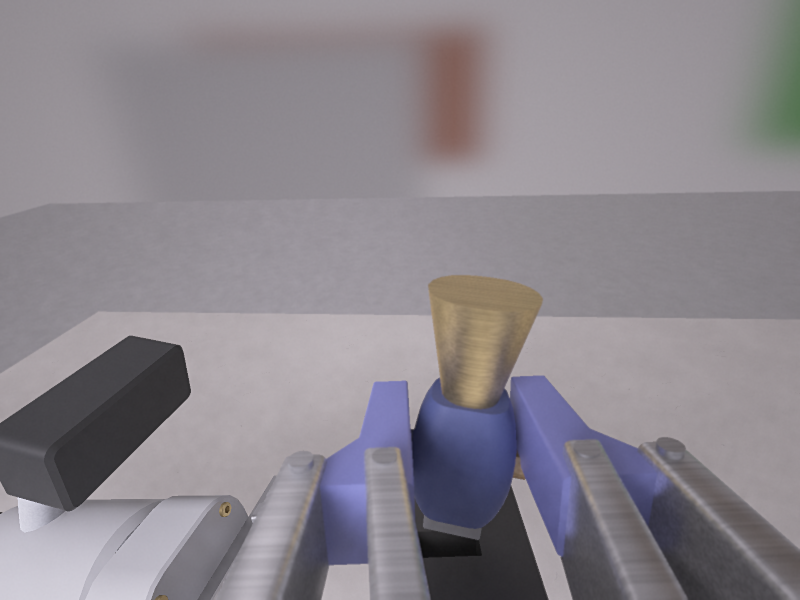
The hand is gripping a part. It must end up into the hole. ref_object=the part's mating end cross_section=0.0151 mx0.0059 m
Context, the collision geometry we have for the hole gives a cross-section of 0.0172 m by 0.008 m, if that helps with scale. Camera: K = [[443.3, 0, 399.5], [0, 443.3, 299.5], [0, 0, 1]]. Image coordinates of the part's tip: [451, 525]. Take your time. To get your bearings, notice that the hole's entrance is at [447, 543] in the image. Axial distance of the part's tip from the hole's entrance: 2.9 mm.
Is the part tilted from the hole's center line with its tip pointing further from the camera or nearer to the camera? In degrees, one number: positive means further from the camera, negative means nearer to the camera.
-1
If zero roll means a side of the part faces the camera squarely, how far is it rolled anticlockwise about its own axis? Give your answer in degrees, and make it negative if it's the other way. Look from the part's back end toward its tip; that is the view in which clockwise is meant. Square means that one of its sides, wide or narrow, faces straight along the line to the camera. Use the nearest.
+1
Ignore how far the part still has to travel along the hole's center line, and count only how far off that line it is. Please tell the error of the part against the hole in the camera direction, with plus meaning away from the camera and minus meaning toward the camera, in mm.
+3 mm
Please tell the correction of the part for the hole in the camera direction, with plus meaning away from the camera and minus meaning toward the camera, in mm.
-3 mm
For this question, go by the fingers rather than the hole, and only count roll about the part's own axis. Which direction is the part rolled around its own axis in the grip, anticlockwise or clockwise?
Clockwise
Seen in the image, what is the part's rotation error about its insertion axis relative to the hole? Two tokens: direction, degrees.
clockwise 12
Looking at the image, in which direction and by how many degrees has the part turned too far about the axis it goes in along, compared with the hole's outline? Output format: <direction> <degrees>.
clockwise 12
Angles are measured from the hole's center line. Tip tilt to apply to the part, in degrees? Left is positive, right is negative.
-6°
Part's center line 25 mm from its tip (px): [462, 451]
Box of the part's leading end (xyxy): [424, 512, 478, 539]
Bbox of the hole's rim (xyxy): [414, 529, 482, 558]
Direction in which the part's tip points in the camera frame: [-0.06, 0.93, 0.36]
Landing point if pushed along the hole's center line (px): [451, 533]
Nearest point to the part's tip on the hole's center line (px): [447, 535]
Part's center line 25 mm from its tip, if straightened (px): [452, 451]
